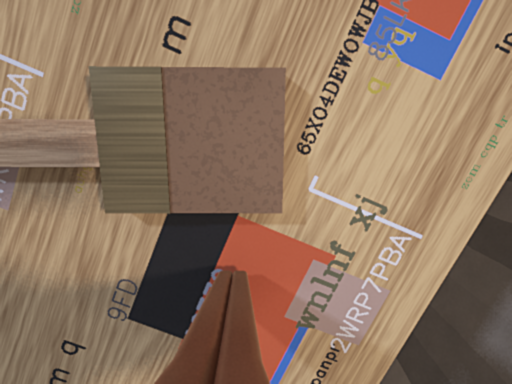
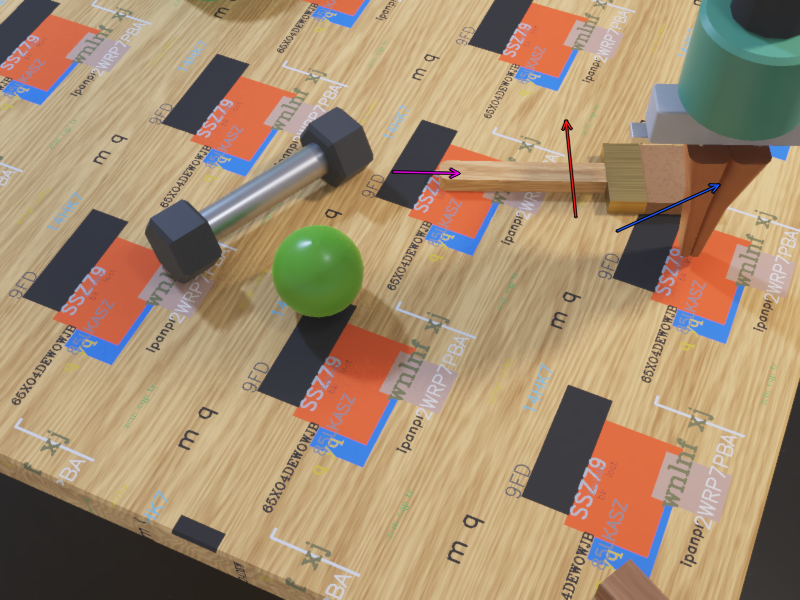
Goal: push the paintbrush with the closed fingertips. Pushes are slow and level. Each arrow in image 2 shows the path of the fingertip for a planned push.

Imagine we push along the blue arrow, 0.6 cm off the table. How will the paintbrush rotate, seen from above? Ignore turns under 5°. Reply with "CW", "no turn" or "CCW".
CCW
